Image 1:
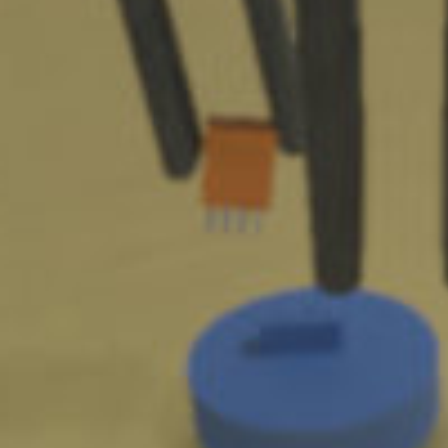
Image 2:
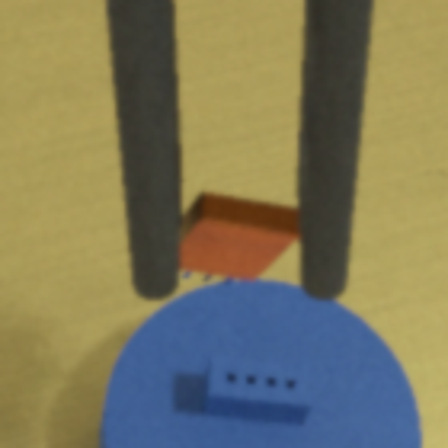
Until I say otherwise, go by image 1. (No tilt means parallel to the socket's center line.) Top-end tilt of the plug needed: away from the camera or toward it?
The top end needs tilting 10.3° away from the camera.
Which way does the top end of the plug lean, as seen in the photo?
Right
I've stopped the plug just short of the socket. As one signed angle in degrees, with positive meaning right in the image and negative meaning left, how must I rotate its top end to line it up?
-8.5°
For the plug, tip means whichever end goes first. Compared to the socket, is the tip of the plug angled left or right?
Left.
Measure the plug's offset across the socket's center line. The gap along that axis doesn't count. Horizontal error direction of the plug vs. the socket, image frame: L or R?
L
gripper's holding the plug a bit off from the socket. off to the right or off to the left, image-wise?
to the left
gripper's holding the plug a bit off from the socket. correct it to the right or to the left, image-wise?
to the right
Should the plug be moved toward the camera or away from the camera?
toward the camera
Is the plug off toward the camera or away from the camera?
away from the camera
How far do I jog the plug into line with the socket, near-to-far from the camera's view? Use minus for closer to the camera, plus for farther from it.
-8.2 mm
